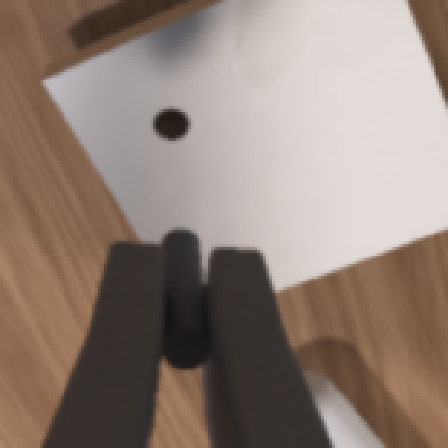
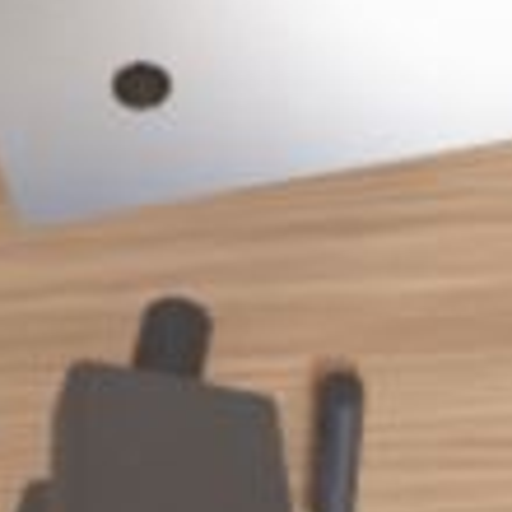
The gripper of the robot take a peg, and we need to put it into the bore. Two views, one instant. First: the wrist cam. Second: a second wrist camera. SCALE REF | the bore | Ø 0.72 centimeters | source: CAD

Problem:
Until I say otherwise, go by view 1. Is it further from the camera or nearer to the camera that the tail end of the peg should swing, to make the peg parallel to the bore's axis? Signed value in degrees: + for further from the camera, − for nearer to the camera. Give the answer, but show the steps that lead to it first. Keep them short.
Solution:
If it were straight, the peg would be seen about 36° from end-on
It's seen about 24° from end-on
Its tail end leans 36 - 24 = 12° nearer to the camera, so its leading end points further from the camera
=> 12
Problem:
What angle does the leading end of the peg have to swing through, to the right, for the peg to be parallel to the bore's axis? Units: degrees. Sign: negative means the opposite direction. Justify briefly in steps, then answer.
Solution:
Leading end at [180, 246]
30 mm back along its center line: [185, 332]
If it were straight, that would be at [183, 366]
The difference has a component of 2.4 px to the right
At about 6.98 px/mm, that's 2.4 / 6.98 = 0.3 mm
Its tail end leans asin(0.3 / 30) = 1° that way, so its leading end points to the left
=> 1
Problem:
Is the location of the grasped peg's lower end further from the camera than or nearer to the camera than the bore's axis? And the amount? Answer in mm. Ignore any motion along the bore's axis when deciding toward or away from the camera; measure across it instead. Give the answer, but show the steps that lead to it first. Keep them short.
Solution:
View 1: leading end at [180, 246], bore at [171, 124]
View 2: leading end at [177, 323], bore at [141, 86]
Let g be the gap along the axis, d the offset away from view 1's camera, and s the offset to the right in view 1
s ≈ 1.1 mm
In view 1 it looks 20.5 mm out along the axis: 0.48 g + 0.88 d = 20.5
In view 2 it looks 3.3 mm across the axis (right is positive): 0.98 d + 0.18 s = 3.3
Solving: g = 36.9 mm, d = 3.2 mm
=> 3.2 mm further
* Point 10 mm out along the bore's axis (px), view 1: [172, 150]
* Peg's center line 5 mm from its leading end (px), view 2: [168, 362]
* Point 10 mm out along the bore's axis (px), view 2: [141, 142]
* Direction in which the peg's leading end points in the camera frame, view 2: [0.20, -0.46, 0.87]
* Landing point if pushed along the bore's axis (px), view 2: [170, 83]
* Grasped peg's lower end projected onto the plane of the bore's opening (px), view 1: [177, 138]
